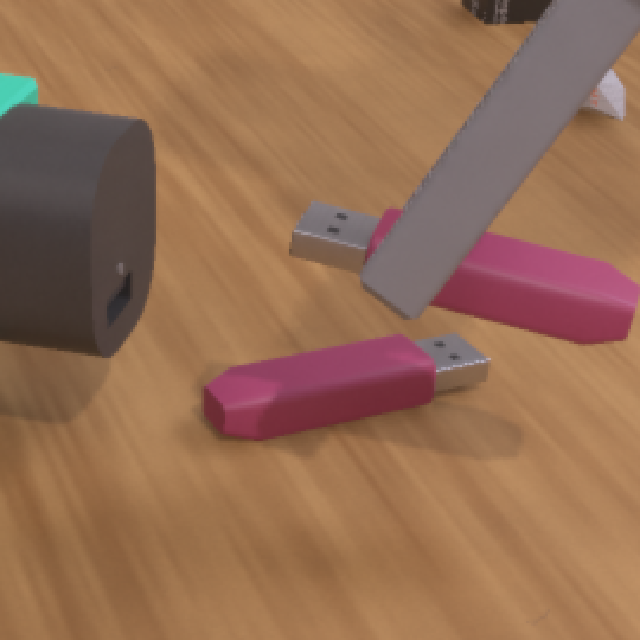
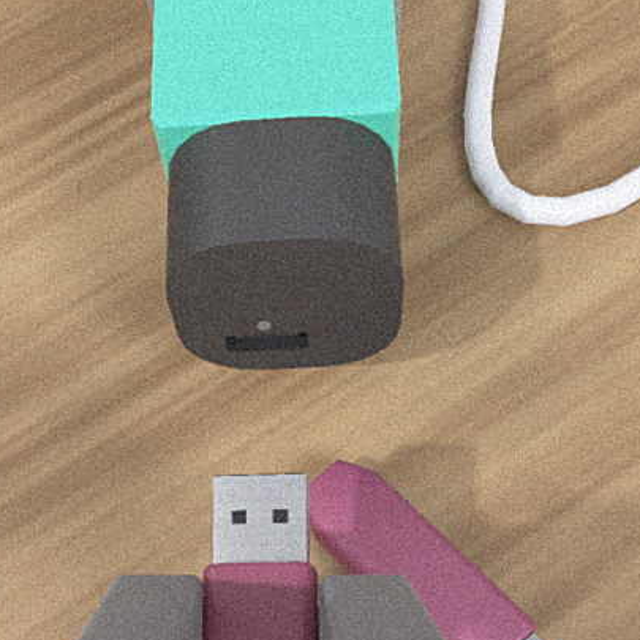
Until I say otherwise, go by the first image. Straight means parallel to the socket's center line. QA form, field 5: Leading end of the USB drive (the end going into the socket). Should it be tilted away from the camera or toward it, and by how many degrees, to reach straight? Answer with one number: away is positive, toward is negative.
2°
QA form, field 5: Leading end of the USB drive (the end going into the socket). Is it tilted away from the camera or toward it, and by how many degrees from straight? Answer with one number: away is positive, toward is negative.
-2°
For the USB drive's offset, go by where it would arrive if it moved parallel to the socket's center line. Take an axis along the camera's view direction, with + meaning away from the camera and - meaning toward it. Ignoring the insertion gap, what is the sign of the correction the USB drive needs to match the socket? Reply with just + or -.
+
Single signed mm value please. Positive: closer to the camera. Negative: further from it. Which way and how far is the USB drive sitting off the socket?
6.9
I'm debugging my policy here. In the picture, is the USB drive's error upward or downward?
Upward
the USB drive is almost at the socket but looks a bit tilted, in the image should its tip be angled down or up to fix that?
its tip should be angled down.
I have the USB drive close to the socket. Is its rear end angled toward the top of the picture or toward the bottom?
Bottom
